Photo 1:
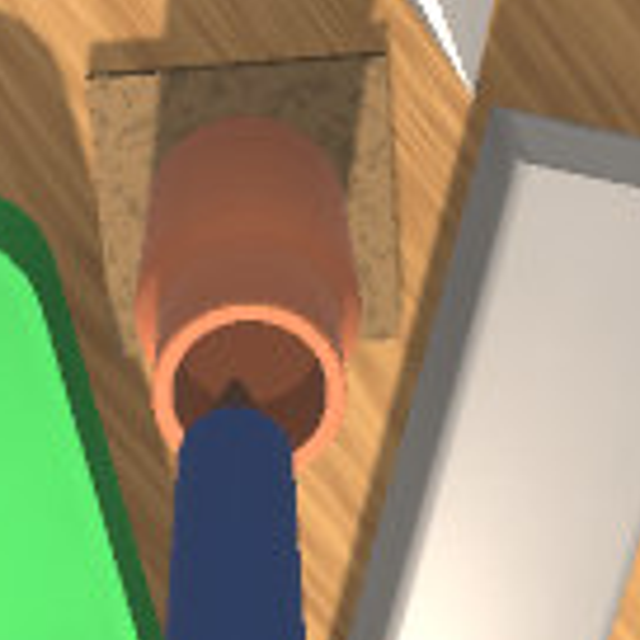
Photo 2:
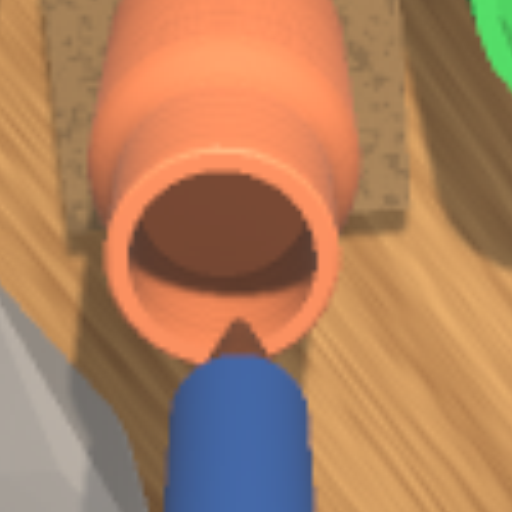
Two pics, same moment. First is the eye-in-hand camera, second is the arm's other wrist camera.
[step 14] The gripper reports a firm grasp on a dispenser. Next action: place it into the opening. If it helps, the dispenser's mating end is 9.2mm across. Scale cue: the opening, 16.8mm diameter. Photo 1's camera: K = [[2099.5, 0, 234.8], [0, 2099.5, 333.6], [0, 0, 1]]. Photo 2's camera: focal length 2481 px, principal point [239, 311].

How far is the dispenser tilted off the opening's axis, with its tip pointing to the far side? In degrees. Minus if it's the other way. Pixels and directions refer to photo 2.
0
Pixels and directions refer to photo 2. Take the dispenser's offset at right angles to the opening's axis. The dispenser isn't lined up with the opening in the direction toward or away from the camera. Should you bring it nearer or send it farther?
Nearer
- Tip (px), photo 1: [235, 386]
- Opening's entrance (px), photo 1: [249, 393]
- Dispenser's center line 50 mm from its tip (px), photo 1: [235, 611]
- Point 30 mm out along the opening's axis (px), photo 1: [251, 511]
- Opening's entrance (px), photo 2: [222, 260]
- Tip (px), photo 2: [239, 328]
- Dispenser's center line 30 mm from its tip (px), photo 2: [239, 476]
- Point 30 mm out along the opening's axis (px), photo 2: [219, 394]
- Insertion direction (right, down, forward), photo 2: [0.00, -0.37, 0.93]
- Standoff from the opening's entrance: 7.1 mm
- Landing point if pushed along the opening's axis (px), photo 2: [239, 298]
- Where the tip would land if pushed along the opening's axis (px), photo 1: [235, 362]
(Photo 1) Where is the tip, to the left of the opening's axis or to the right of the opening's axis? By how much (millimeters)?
Left, 1.5 mm
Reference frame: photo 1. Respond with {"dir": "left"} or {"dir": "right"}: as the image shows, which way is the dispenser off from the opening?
{"dir": "left"}
